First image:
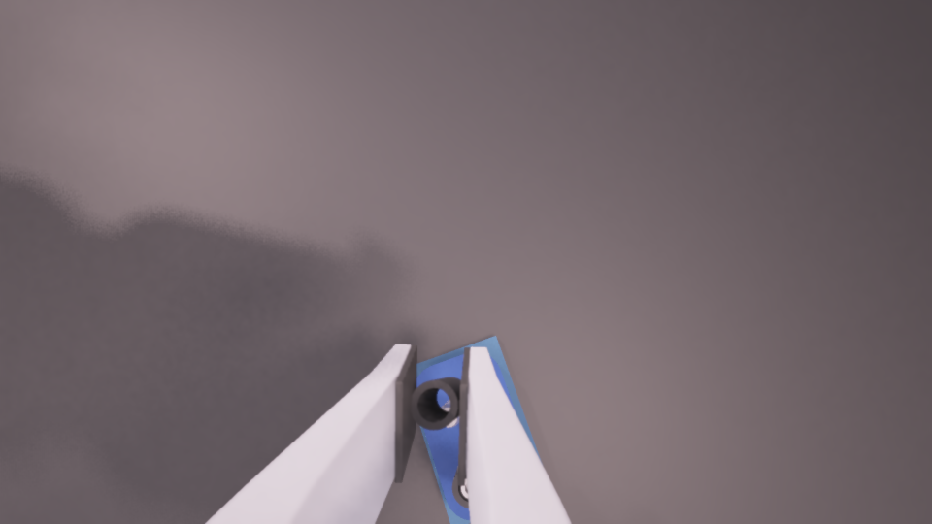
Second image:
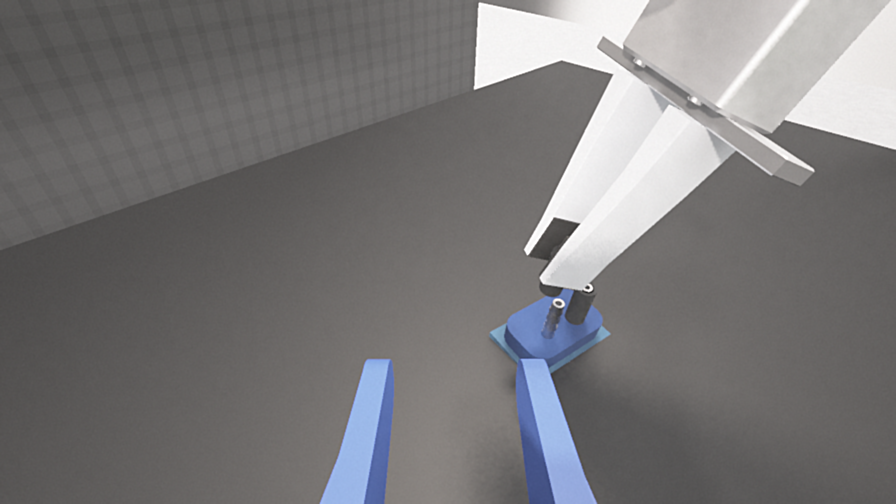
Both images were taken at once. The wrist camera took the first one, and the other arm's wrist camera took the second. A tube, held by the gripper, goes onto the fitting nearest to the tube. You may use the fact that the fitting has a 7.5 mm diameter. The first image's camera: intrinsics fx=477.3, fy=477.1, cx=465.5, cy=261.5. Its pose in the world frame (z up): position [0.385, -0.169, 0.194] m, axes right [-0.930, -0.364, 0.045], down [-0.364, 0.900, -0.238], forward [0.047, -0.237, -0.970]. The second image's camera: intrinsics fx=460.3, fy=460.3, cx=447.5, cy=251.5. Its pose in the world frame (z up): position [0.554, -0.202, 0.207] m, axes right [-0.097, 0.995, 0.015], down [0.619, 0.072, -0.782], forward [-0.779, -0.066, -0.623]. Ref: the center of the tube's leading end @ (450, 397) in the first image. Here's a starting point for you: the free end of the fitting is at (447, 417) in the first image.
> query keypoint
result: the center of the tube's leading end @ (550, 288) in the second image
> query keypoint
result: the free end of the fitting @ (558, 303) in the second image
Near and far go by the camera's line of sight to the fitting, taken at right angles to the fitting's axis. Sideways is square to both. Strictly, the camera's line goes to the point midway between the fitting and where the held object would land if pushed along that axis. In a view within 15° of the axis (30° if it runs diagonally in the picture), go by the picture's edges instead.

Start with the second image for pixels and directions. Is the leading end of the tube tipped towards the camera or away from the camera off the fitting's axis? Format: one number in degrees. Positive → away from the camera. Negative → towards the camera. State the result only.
3

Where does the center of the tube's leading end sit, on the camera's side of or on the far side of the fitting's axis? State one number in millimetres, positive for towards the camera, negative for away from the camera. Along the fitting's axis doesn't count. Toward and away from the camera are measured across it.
3

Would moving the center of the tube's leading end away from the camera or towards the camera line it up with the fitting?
away

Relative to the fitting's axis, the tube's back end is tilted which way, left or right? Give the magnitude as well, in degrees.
right, 3 degrees

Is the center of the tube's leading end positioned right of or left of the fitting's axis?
left

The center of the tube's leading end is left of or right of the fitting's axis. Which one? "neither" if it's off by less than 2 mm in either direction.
left
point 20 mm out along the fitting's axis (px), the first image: (441, 425)
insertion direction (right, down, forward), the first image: [0.05, 0.21, 0.98]
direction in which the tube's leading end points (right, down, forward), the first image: [0.13, 0.20, 0.97]
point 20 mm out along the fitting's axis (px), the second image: (568, 276)
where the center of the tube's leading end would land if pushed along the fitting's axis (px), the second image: (545, 302)
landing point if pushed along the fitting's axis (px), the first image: (453, 394)
